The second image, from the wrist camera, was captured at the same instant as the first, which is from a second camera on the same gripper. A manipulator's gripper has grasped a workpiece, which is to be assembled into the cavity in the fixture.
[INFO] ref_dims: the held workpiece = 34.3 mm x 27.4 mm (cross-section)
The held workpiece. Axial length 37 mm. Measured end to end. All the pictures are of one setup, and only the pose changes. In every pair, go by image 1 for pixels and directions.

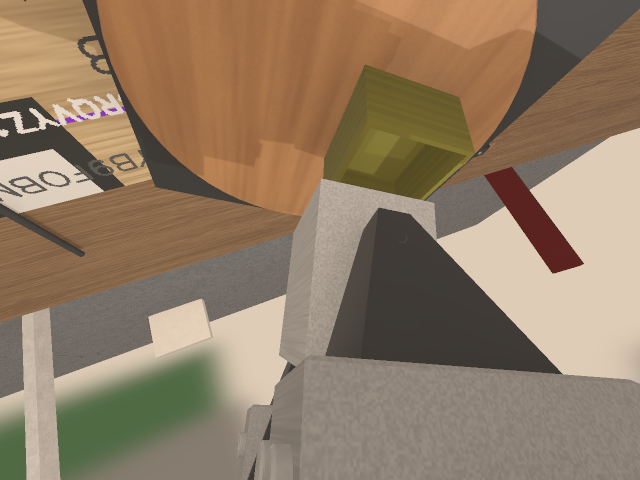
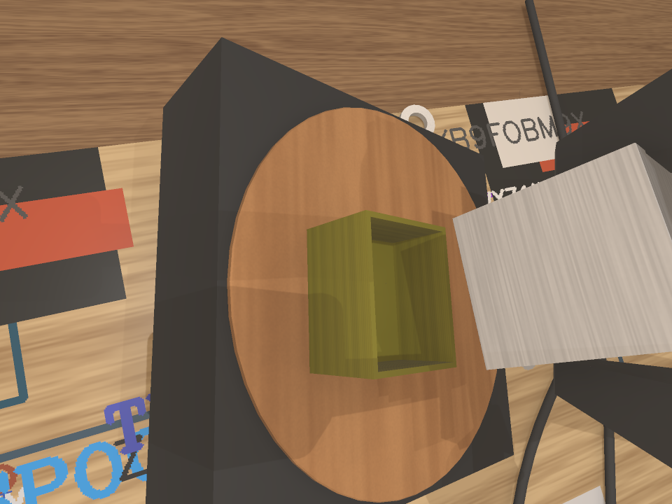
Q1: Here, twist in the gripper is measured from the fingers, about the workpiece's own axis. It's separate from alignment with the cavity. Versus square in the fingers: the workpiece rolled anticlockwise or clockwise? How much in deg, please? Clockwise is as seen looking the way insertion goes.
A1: 0.0°

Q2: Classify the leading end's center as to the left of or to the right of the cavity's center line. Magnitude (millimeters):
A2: 10.7 mm left

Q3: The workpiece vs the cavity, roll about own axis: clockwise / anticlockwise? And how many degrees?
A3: 1.1° anticlockwise

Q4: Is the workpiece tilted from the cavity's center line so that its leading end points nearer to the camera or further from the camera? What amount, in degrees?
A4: 7.1° nearer

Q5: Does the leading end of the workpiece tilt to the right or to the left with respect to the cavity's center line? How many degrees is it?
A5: 3.3° right
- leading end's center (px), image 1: (352, 219)
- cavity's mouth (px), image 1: (387, 183)
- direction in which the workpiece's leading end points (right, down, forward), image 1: [0.08, -0.94, 0.33]
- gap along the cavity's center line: 16.4 mm

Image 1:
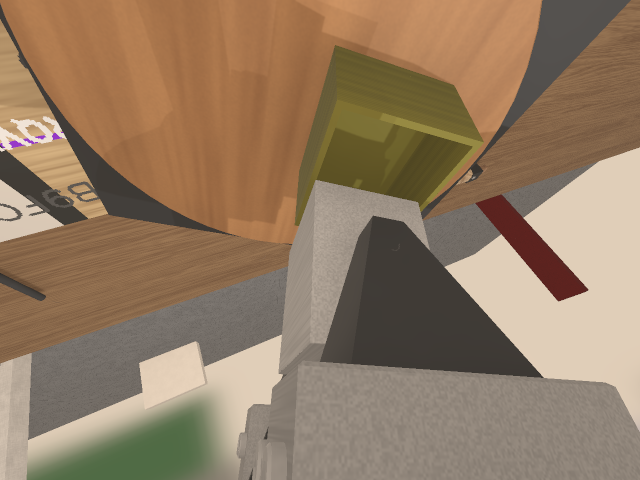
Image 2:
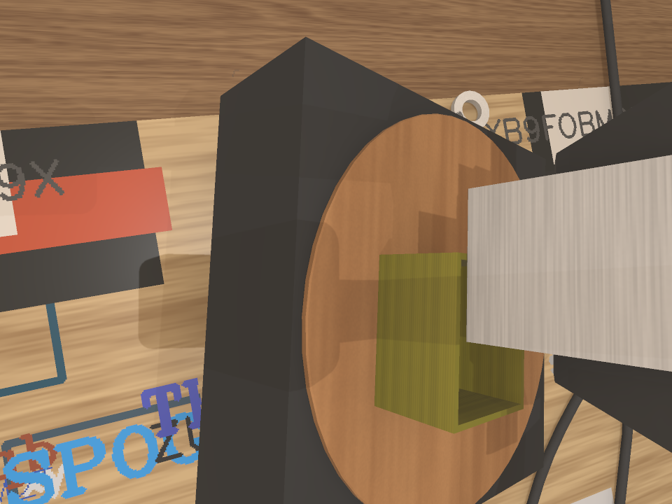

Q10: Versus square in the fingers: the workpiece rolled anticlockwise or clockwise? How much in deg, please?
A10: 0.0°

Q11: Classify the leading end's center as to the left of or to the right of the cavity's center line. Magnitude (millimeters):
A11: 8.2 mm left

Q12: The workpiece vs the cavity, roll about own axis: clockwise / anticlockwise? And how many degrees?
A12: 0.2° anticlockwise

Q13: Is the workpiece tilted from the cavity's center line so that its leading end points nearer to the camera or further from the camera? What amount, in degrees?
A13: 0.4° nearer

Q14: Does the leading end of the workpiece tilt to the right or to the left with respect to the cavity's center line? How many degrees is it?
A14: 0.1° right
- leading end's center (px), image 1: (345, 230)
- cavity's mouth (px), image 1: (372, 191)
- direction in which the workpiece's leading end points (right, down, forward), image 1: [0.02, -0.83, 0.56]
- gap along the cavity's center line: 0.3 mm

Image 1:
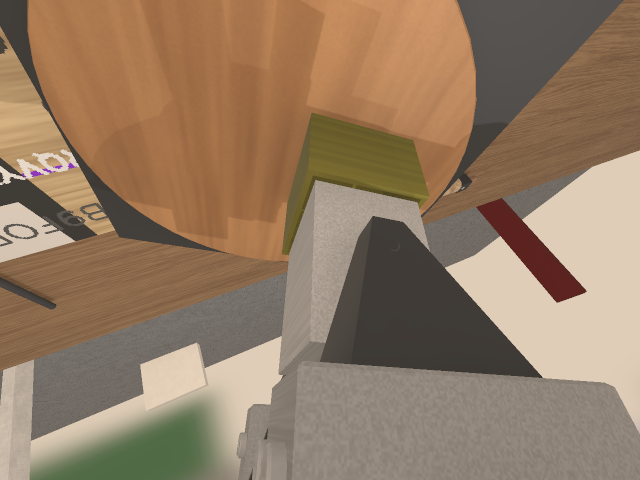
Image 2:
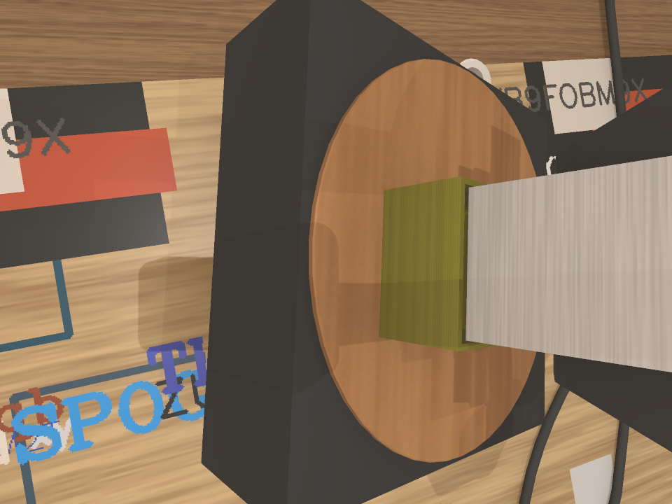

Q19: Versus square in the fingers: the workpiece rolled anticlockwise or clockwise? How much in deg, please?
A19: 0.0°

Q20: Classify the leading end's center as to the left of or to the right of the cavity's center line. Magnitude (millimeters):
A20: 0.0 mm

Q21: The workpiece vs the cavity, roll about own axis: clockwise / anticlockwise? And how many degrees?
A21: 0.0°

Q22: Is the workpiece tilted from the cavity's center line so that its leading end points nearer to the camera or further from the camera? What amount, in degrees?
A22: 0.0°

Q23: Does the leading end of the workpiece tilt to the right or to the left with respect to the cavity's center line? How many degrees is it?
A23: 0.0°
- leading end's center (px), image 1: (345, 230)
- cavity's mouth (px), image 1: (344, 229)
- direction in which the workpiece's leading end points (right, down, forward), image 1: [0.01, -0.82, 0.57]
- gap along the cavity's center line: 0.4 mm

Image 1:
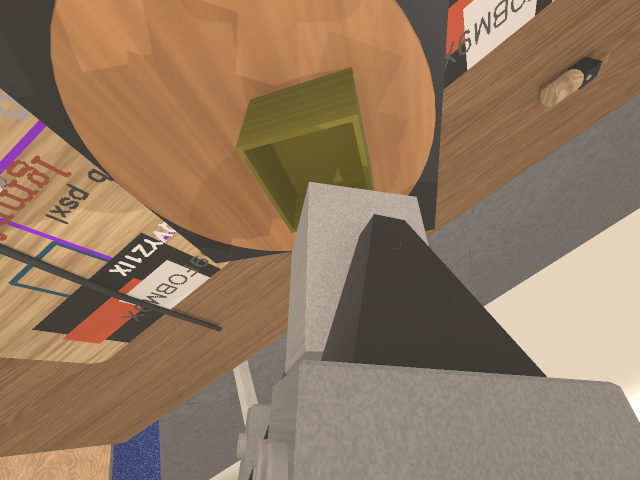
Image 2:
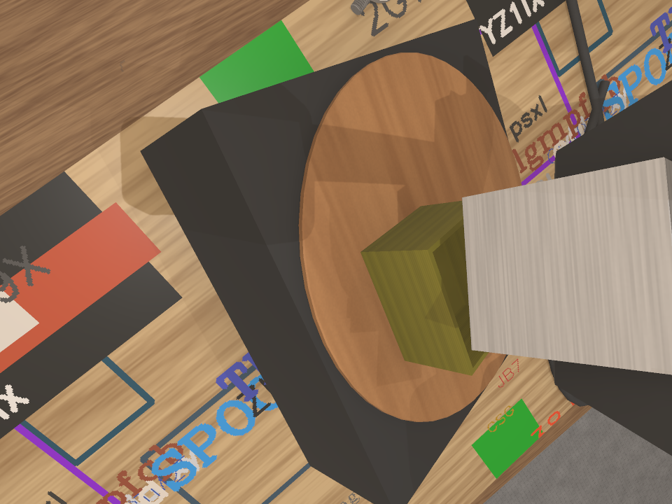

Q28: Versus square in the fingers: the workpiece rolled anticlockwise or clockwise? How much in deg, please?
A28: 4.1° anticlockwise

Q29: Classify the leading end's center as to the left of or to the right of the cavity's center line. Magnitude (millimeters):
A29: 8.3 mm right

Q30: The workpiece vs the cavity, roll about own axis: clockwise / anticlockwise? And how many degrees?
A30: 28.6° clockwise

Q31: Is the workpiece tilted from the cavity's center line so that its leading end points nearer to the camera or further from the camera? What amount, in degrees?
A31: 3.1° nearer

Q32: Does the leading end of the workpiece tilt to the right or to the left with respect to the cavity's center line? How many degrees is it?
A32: 0.9° left
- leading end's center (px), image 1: (345, 228)
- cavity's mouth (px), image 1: (316, 187)
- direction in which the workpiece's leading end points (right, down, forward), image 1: [0.00, -0.85, 0.52]
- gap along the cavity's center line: 10.9 mm
